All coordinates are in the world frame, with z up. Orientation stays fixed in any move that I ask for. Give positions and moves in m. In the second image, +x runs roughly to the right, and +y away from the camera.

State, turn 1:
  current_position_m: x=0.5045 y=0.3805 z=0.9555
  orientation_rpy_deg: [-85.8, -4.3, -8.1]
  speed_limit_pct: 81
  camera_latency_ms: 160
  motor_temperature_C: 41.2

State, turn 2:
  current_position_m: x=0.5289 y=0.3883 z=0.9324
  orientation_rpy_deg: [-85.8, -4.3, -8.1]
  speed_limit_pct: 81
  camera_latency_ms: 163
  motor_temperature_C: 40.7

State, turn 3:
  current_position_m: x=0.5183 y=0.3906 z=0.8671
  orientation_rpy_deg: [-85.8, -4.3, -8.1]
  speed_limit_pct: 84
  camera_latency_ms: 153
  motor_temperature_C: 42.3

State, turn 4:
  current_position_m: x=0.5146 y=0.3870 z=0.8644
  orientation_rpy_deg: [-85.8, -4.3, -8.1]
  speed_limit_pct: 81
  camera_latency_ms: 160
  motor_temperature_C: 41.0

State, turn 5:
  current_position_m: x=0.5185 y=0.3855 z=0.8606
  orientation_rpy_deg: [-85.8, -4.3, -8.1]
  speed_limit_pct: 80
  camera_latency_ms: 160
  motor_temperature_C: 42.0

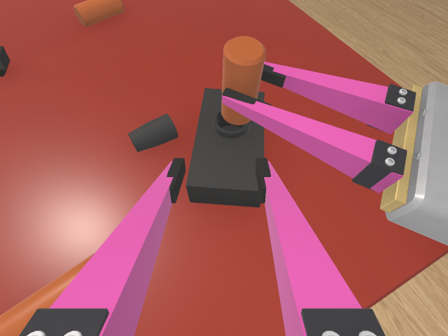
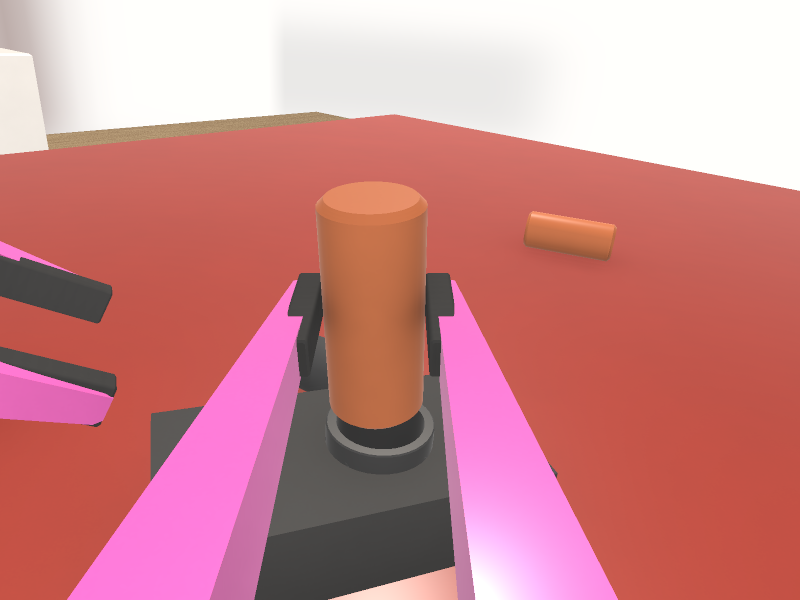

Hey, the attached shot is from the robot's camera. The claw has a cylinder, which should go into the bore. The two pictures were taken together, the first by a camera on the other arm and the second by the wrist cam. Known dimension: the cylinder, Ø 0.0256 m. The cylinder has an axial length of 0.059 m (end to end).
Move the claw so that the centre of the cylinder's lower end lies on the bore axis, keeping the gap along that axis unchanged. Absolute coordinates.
x=0.5209 y=0.3909 z=0.8606
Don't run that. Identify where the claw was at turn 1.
x=0.5045 y=0.3805 z=0.9555
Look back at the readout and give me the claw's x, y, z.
x=0.5185 y=0.3855 z=0.8606
